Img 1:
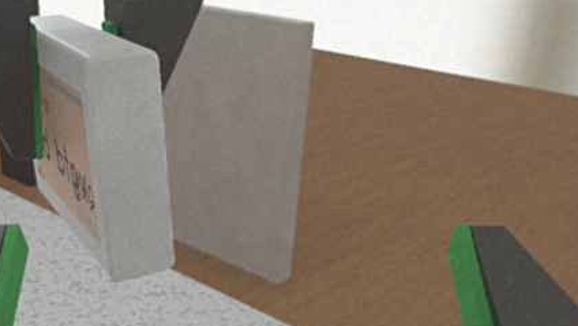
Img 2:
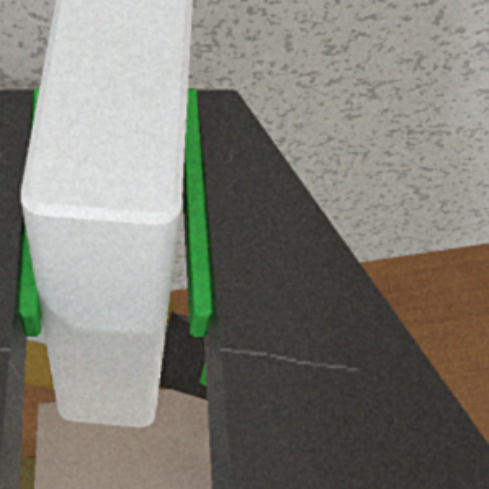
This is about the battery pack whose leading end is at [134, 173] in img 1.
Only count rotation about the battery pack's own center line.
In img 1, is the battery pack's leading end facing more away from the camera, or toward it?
Toward
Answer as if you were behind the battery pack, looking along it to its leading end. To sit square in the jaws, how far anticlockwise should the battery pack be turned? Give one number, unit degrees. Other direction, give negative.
5.3
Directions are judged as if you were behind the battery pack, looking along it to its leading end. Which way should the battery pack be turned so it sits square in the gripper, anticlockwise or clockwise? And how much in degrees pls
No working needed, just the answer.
Anticlockwise, 5.3°
